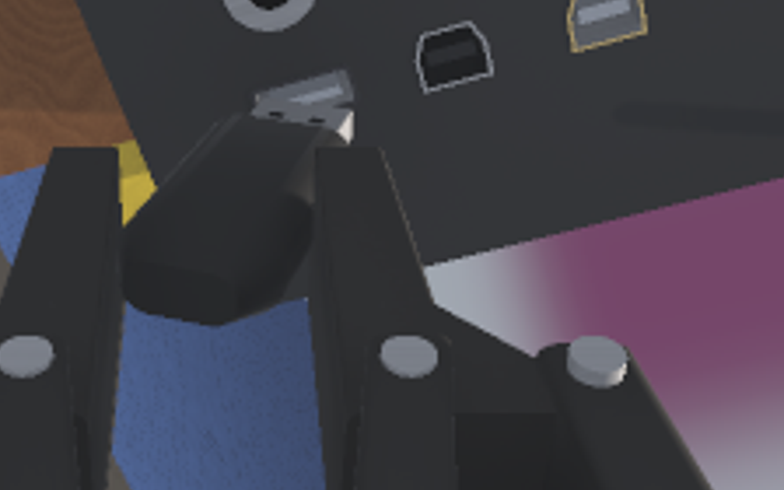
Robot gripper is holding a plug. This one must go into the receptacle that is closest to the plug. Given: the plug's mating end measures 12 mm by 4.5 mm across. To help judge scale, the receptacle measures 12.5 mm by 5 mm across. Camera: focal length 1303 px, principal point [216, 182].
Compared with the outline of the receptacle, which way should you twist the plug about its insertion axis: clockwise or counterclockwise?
Twist it counterclockwise.

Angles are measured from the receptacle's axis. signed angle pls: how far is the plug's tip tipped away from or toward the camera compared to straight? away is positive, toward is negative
+13.3°

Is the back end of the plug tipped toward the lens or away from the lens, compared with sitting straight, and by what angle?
Toward the lens, 13.3°

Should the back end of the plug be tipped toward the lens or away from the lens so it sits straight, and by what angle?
Away from the lens, 13.3°

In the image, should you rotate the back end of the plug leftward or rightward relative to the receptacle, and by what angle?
Rightward, 17.6°
